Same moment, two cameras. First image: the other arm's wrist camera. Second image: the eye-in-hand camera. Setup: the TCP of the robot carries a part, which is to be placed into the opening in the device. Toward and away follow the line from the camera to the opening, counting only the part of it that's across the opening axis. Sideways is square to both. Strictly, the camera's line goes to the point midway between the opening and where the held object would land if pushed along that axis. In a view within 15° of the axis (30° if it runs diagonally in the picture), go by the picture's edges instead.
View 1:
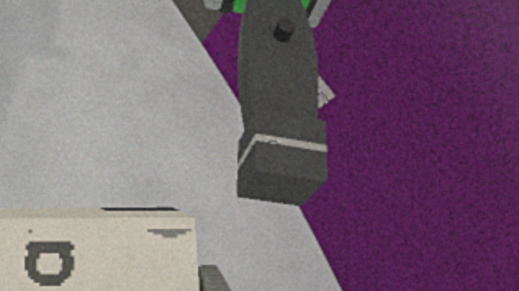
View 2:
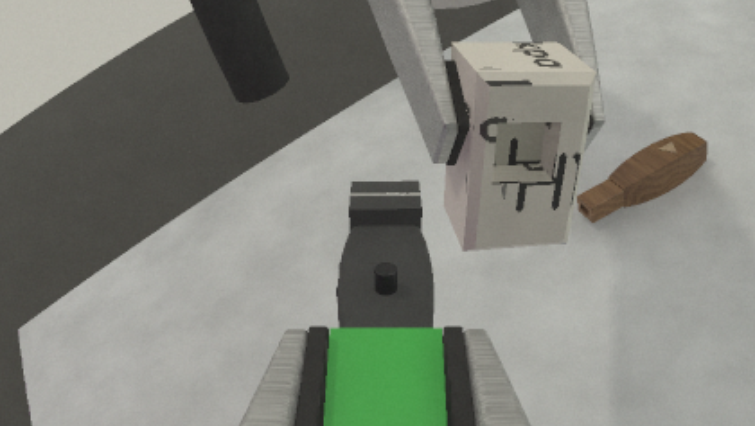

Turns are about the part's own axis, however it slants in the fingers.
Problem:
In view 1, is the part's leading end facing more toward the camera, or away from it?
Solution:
toward
